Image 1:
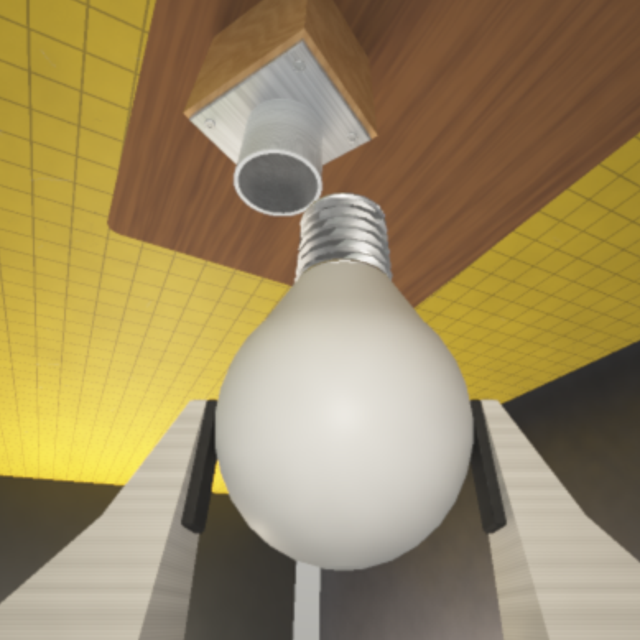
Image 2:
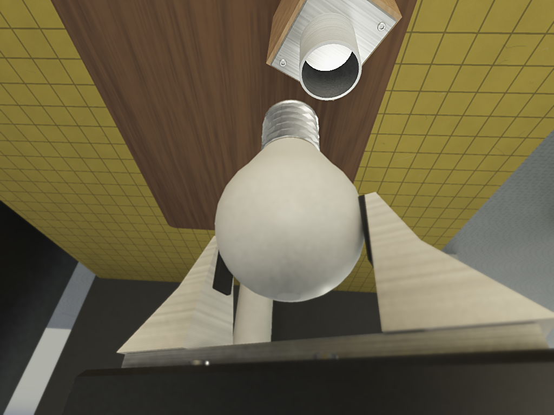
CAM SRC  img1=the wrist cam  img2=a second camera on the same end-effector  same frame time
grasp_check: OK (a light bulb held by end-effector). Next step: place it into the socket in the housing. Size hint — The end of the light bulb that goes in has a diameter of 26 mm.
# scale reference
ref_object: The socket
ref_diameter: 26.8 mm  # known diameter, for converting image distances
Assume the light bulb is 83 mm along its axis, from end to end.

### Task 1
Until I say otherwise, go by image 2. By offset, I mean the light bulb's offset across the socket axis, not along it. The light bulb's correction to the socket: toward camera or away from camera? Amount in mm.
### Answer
Toward camera, 11 mm.

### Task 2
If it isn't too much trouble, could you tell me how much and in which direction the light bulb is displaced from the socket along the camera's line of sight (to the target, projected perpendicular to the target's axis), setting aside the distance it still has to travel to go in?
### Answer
11 mm away from the camera

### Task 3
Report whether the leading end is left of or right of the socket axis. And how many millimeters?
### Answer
Left, 19 mm

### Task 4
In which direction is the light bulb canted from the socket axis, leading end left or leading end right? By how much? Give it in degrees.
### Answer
Left, 1°
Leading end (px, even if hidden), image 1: (343, 222)
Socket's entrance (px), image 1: (278, 185)
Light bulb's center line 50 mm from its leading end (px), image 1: (343, 381)
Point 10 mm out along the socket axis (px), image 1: (275, 206)
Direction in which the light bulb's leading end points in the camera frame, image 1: [0.00, -0.75, 0.66]
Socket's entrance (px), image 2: (329, 73)
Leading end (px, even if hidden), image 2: (290, 121)
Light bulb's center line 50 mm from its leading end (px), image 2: (289, 208)
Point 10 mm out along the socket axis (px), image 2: (330, 85)
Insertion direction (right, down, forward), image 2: [0.06, -0.81, 0.59]
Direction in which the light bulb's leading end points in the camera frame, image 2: [0.04, -0.81, 0.58]
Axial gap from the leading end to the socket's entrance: 20 mm
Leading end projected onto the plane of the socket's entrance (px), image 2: (291, 96)
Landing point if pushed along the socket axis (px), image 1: (342, 177)

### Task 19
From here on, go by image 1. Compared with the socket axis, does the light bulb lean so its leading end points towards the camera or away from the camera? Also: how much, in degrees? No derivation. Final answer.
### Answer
Away, 1°

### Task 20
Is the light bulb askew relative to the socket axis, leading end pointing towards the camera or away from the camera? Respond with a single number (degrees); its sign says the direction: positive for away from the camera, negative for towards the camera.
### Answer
1

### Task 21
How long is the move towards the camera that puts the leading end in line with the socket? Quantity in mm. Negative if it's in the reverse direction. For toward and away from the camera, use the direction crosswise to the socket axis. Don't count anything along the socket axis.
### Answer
-5

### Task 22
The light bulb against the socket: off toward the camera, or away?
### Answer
toward the camera
